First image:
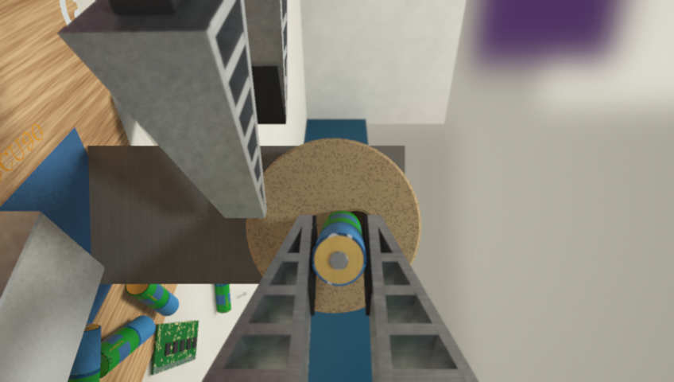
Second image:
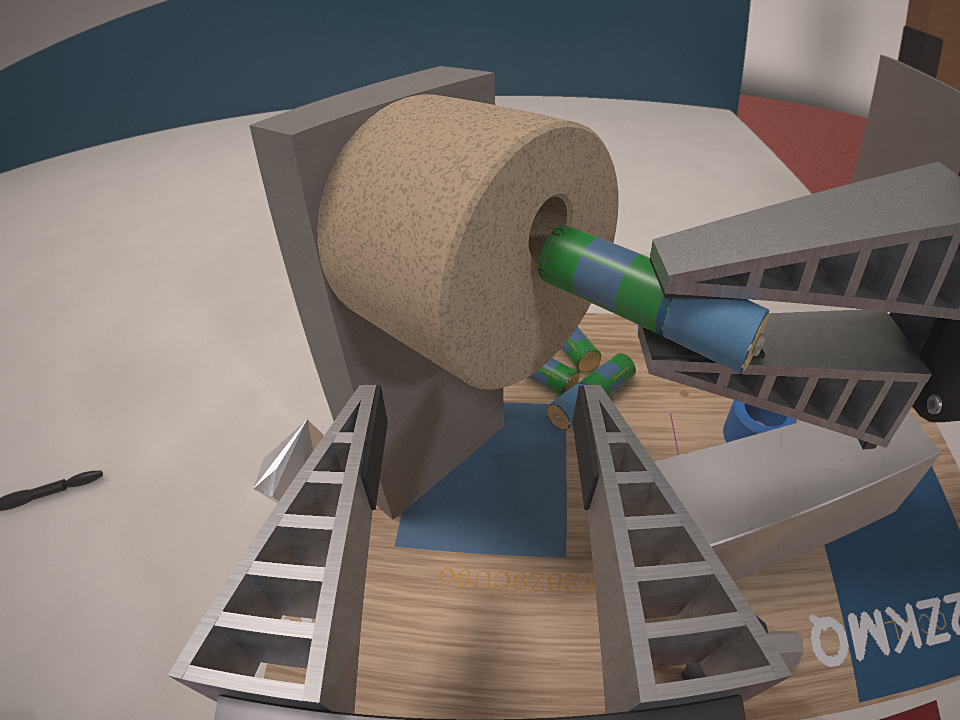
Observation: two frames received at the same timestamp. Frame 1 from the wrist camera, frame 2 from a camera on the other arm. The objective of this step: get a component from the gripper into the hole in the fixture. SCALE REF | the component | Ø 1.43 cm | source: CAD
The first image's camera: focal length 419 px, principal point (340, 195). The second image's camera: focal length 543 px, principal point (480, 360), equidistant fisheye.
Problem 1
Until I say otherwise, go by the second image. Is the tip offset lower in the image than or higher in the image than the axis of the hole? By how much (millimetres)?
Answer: Lower, 5 mm
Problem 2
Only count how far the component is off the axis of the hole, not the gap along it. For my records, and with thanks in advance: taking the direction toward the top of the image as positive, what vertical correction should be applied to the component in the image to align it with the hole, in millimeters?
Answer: +5 mm
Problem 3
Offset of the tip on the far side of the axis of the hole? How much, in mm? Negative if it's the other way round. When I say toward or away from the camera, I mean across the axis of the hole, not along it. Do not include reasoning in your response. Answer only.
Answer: 2
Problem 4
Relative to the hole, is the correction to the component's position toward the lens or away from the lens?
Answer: Toward the lens
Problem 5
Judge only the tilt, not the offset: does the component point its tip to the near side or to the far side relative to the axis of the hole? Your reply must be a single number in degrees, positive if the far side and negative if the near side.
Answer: -2
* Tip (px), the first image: (341, 228)
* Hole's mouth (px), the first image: (355, 230)
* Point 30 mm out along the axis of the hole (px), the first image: (359, 243)
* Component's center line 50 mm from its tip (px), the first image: (338, 259)
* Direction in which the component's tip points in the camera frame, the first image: [0.02, -0.08, 1.00]
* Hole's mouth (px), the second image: (551, 229)
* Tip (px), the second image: (555, 253)
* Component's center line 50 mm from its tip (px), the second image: (756, 342)
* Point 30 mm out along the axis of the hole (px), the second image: (668, 276)
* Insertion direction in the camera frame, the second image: [-0.73, -0.43, 0.53]
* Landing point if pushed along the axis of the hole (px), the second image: (548, 250)
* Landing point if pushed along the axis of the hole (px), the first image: (341, 228)
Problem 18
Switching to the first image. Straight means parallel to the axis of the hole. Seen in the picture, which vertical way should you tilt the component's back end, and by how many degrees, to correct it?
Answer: Up, 2°
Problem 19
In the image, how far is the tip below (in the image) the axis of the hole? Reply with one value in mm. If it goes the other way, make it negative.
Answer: -1
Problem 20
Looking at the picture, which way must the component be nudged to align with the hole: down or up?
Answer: Down
